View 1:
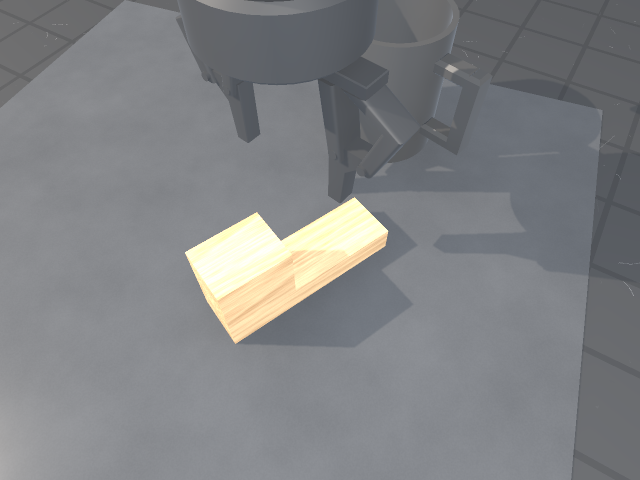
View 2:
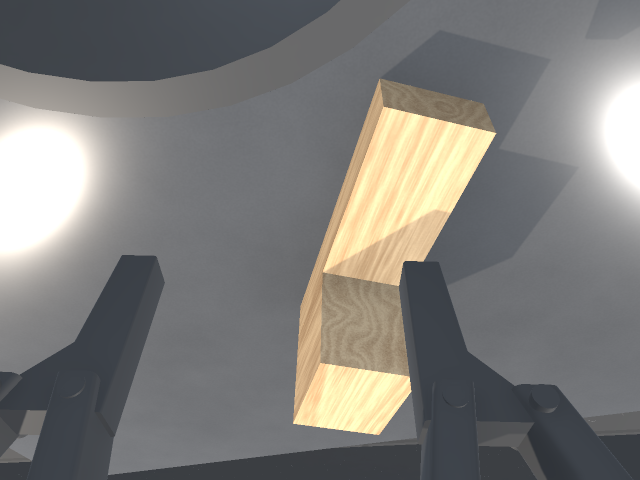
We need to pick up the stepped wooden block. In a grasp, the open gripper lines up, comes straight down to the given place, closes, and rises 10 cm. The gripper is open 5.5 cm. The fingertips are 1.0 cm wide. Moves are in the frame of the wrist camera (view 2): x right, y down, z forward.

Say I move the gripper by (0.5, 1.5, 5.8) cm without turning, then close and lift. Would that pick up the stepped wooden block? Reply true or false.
false

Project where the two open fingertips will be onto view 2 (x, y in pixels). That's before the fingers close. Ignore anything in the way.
(228, 302) and (387, 306)

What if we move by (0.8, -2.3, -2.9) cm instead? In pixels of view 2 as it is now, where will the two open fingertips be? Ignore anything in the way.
(153, 144) and (474, 150)

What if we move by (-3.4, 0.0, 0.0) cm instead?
(12, 270) and (251, 275)

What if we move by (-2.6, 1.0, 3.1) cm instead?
(105, 298) and (294, 302)

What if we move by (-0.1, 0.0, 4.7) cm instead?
(202, 261) and (373, 265)

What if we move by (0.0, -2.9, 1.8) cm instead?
(182, 158) and (389, 162)

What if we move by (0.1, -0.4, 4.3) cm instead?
(206, 250) and (380, 253)

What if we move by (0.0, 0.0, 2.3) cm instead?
(187, 265) and (387, 269)
